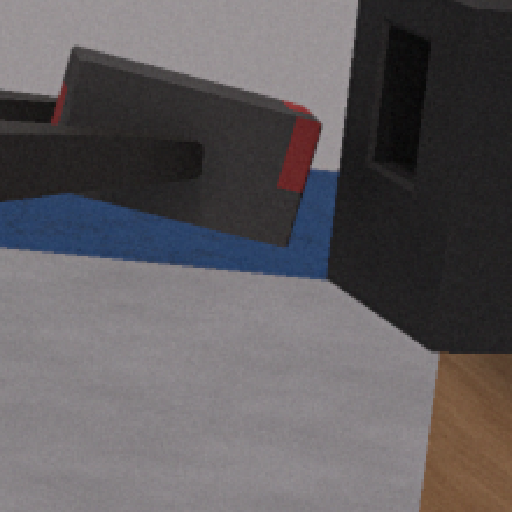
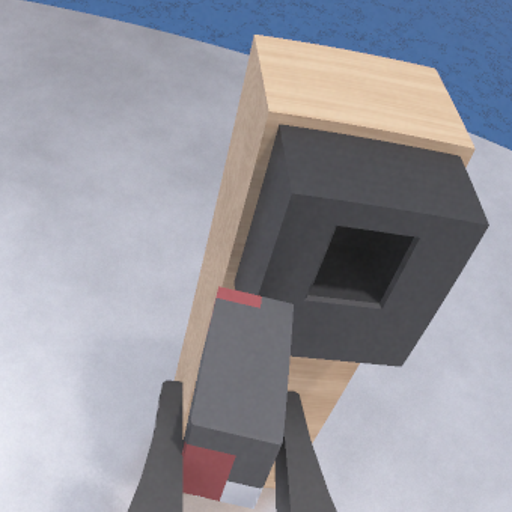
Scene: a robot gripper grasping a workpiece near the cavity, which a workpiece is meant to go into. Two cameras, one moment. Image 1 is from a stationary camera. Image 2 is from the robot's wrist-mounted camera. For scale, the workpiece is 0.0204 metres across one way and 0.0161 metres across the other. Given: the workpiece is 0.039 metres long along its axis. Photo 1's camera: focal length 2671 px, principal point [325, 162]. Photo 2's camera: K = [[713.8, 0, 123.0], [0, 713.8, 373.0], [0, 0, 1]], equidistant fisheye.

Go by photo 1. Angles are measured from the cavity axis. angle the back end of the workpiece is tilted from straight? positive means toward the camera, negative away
-9°
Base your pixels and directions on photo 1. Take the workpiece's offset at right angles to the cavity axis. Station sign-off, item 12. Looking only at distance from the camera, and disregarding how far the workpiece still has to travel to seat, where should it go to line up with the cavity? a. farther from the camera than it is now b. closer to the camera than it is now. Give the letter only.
b
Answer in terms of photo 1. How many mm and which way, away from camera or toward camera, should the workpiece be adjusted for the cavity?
25 mm toward the camera.
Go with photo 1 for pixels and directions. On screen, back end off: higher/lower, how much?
Higher, 12°
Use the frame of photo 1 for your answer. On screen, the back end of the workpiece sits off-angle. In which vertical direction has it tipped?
Up
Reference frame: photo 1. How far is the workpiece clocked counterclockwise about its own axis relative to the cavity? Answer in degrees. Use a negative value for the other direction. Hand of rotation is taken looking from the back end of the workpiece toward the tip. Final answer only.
0
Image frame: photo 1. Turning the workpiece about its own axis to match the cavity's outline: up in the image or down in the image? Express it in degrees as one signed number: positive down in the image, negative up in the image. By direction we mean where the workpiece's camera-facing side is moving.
0
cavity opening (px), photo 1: [397, 103]
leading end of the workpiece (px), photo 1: [297, 176]
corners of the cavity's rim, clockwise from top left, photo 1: [384, 23], [428, 42], [411, 185], [368, 161]
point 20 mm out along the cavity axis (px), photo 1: [273, 96]
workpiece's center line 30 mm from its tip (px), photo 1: [114, 129]
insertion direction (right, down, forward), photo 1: [0.93, 0.04, 0.37]
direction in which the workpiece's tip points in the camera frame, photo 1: [0.94, 0.25, 0.22]
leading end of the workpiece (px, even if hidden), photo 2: [246, 330]
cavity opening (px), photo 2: [360, 270]
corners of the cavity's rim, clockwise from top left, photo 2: [337, 228], [414, 240], [379, 306], [308, 298]
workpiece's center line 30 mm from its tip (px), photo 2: [230, 432]
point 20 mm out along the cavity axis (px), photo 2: [376, 346]
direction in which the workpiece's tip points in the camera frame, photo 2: [0.22, -0.68, 0.70]
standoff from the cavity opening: 6 mm
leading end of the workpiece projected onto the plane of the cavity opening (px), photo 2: [244, 308]
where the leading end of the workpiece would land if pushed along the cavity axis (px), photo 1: [333, 178]
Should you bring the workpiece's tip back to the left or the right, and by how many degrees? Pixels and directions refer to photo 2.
The left, 6°
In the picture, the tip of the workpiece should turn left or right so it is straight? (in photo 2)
left
